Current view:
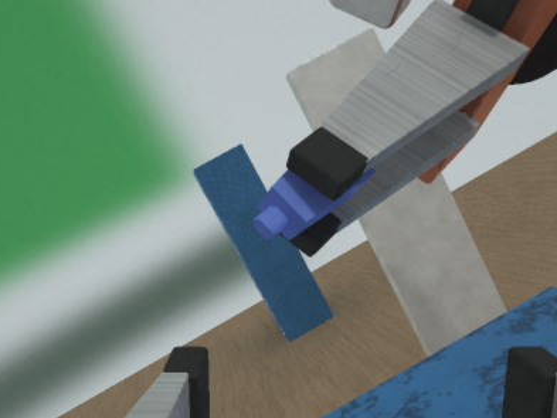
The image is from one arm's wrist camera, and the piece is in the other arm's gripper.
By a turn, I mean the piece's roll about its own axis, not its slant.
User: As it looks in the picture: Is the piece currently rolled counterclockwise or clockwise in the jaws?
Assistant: Clockwise

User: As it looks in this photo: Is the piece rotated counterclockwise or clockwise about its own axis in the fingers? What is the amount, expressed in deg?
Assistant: Clockwise, 15°

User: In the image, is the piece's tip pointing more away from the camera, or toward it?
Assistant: Toward
